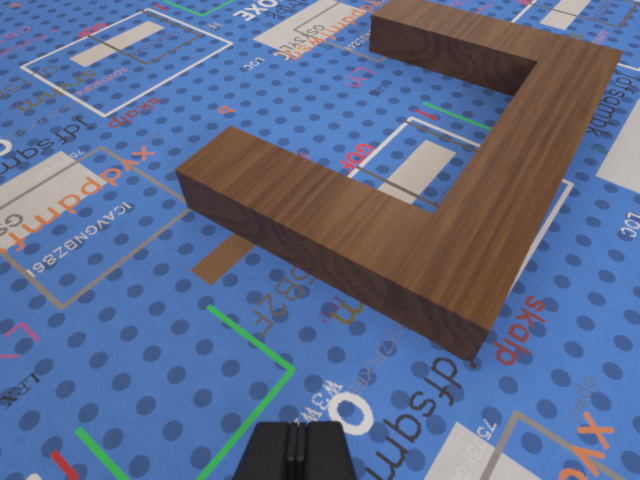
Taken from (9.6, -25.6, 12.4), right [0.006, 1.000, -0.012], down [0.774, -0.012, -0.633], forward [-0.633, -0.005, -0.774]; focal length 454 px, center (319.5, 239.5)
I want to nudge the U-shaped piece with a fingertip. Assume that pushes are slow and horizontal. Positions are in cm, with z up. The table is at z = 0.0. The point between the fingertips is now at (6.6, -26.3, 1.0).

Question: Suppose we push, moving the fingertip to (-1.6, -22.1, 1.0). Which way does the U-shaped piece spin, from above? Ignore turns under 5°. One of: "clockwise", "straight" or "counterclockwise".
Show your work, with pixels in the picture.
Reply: The push goes from (299, 448) to (423, 198).
In the picture, it goes mostly up.
The center of mass is at (454, 133).
The push's line passes through the center of mass.
Pushing up, through the center of mass, slides it with almost no turn.
Answer: straight

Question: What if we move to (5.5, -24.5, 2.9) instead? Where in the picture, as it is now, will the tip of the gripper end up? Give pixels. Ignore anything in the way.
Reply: (374, 369)
